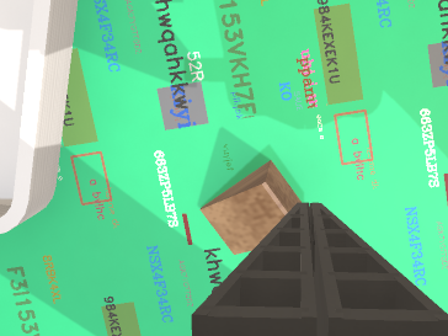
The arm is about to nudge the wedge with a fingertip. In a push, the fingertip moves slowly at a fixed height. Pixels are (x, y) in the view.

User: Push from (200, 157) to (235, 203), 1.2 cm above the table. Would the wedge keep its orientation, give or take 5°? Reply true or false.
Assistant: false
